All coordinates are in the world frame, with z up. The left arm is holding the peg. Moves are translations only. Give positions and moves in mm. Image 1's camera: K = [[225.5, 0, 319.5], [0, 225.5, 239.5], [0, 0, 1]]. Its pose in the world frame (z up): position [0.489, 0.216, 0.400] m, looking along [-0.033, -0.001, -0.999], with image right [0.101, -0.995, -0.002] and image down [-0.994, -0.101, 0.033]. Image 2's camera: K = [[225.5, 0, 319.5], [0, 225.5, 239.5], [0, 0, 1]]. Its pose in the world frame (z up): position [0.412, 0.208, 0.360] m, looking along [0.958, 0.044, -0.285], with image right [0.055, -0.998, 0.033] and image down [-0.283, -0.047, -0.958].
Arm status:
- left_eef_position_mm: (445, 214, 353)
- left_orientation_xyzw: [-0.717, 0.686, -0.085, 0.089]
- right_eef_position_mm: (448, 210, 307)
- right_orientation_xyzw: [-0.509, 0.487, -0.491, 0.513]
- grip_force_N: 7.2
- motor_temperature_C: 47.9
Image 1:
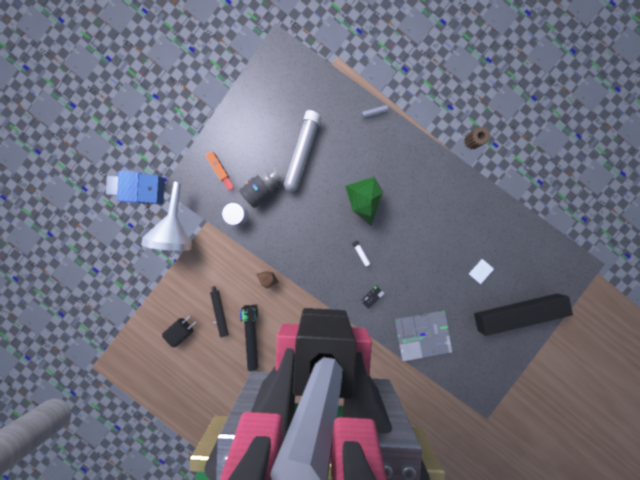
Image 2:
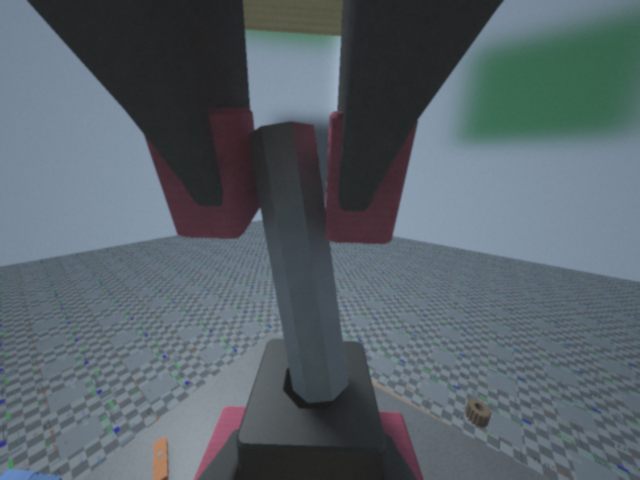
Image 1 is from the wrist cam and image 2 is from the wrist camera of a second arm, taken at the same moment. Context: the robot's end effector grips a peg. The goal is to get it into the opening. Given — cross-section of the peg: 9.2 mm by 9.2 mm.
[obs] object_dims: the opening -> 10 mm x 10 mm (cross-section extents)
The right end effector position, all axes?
(448, 210, 307)

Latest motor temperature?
47.9 C

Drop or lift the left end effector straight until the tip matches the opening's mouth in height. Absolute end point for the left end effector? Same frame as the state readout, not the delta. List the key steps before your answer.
Now at (445, 214, 353)
Move by (0, 0, -1)
x: 445 + 0 = 445
y: 214 + 0 = 214
z: 353 - 1 = 352
So: (445, 214, 352)
